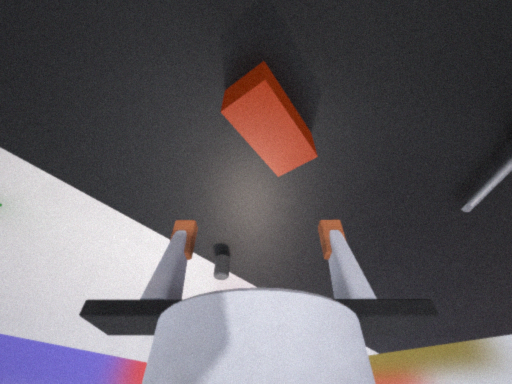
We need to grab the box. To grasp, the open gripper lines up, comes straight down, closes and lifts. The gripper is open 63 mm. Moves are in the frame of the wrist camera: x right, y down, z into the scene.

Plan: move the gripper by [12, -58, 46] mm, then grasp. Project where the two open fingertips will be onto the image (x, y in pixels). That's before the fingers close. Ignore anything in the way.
[229, 132] and [318, 132]

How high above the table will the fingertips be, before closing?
23 mm

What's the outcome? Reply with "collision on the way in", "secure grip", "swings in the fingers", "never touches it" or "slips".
secure grip
